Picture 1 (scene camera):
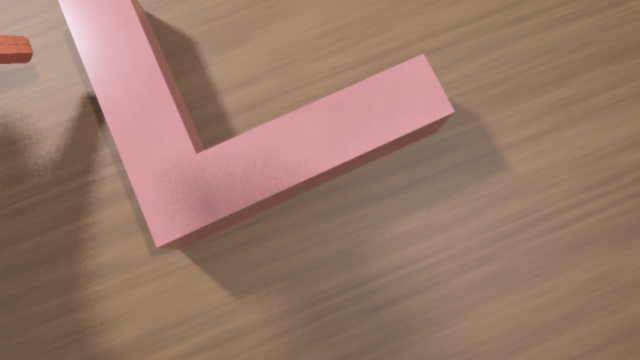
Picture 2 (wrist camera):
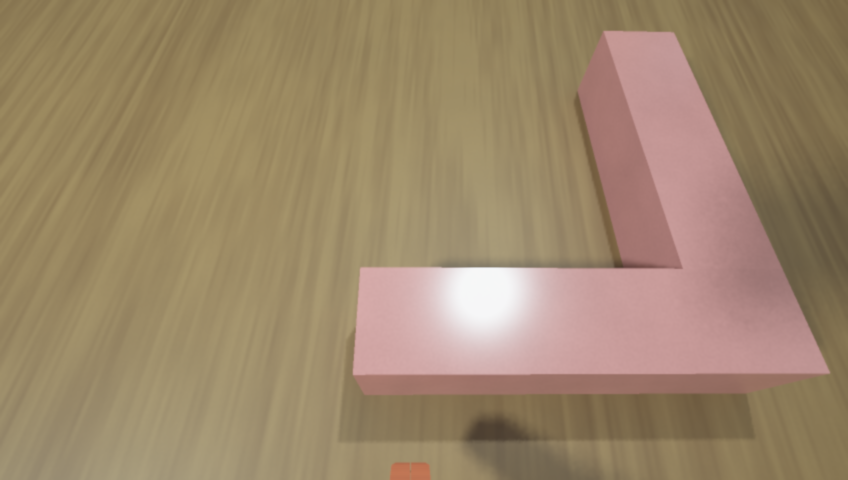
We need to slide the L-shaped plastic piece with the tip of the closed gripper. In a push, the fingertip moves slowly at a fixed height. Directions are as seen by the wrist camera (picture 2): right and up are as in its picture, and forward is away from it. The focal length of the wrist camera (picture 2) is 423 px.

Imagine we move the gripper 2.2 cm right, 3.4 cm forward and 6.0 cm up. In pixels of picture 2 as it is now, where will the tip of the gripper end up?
(484, 222)

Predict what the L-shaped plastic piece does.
It slides, and turns clockwise by about 25° (seen from above).
